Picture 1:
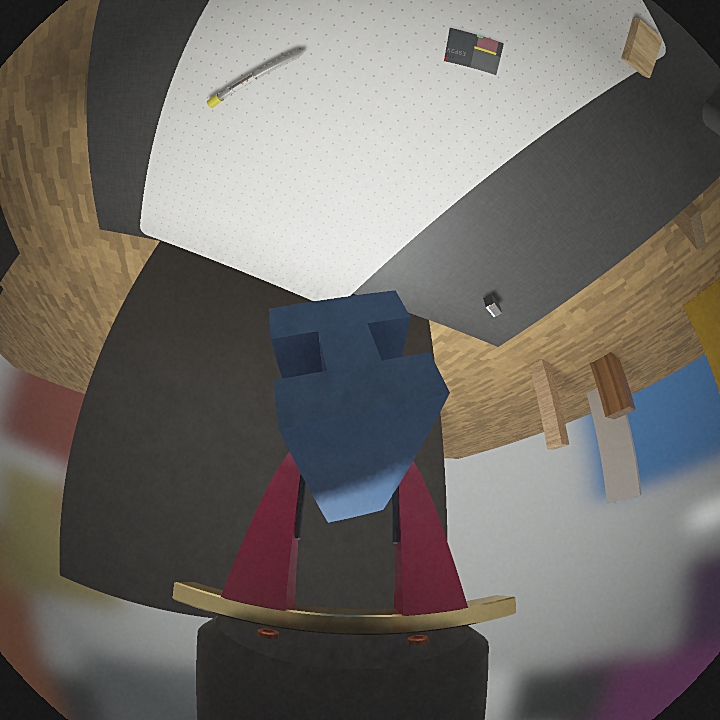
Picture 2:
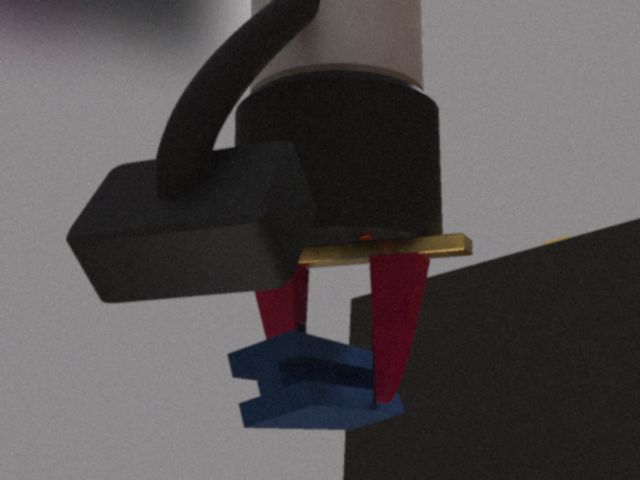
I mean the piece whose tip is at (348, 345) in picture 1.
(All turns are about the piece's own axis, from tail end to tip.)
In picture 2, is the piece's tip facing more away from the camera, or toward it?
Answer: Toward
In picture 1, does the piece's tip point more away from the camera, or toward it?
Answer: Toward
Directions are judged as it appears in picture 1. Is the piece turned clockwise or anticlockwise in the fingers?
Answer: Anticlockwise
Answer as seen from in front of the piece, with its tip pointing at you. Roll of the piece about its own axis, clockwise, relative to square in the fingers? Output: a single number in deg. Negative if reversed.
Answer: -16.0
